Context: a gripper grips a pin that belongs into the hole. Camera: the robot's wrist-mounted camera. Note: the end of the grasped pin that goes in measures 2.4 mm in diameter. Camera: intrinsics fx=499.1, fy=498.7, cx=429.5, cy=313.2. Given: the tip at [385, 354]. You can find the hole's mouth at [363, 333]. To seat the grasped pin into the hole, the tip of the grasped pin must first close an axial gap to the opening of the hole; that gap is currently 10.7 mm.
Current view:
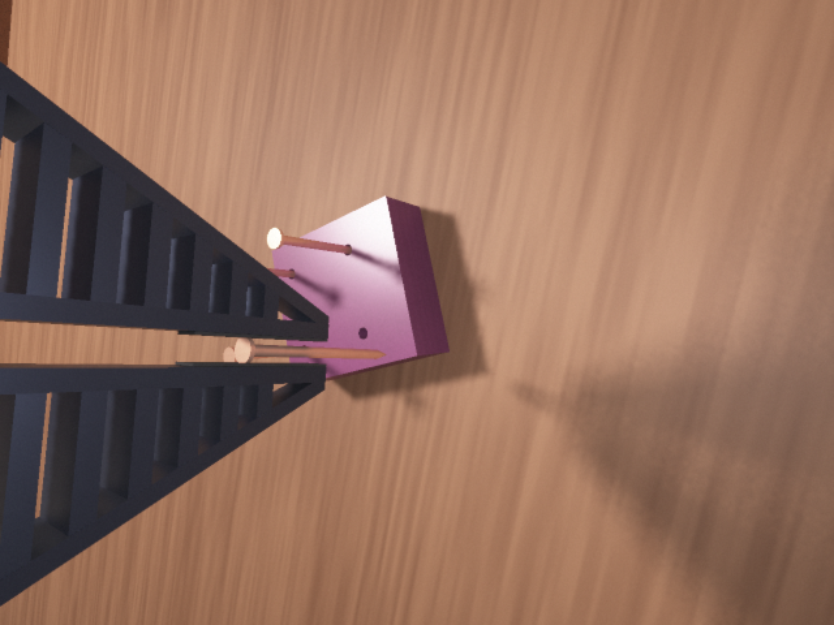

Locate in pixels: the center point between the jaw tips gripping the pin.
[317, 352]
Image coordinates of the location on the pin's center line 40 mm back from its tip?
[249, 350]
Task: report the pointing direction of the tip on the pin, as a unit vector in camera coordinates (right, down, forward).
[0.60, 0.09, 0.80]
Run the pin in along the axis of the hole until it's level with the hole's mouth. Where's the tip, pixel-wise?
[410, 352]
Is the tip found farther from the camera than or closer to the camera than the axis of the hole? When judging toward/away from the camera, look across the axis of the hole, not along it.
closer
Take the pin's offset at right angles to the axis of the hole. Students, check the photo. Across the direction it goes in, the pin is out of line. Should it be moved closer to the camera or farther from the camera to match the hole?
Farther
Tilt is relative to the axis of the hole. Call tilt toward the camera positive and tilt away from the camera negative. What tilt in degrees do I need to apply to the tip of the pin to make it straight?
-2°
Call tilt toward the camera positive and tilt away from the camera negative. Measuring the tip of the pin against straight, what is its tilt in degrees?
+2°
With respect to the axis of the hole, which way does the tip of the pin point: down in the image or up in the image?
down
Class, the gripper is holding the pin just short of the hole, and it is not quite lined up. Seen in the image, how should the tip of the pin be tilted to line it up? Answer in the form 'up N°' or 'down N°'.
up 5°
